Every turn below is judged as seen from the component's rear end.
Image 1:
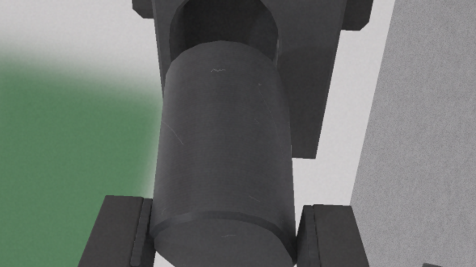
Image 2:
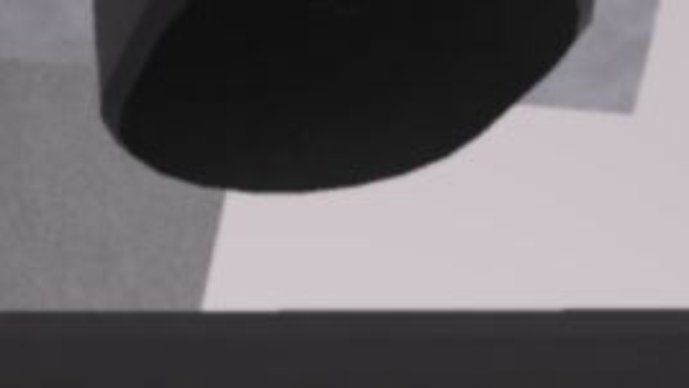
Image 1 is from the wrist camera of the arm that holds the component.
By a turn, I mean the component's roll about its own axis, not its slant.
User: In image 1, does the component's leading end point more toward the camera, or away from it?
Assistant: Away
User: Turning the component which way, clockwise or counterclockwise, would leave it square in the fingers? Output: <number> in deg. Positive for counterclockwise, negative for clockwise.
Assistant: -21
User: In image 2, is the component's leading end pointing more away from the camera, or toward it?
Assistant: Toward
